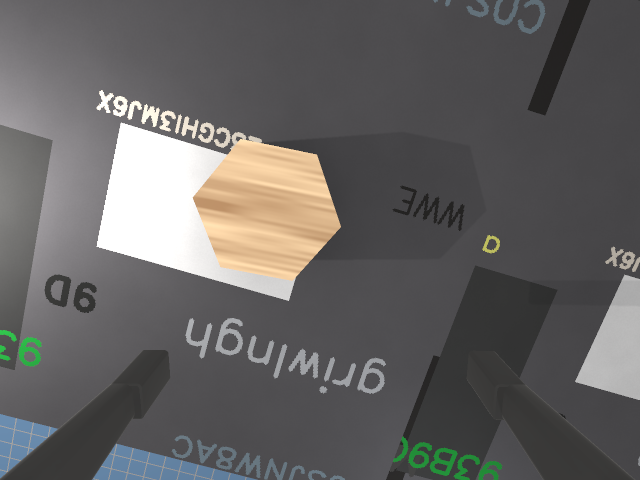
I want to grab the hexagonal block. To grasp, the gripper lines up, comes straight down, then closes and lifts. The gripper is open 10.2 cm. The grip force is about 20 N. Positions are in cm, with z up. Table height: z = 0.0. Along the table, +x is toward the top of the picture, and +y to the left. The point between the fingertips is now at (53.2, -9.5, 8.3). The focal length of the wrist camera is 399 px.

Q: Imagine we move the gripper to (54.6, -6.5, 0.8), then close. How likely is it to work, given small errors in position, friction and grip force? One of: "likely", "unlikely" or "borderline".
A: unlikely

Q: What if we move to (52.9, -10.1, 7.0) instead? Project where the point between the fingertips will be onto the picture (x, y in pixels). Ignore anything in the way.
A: (334, 357)
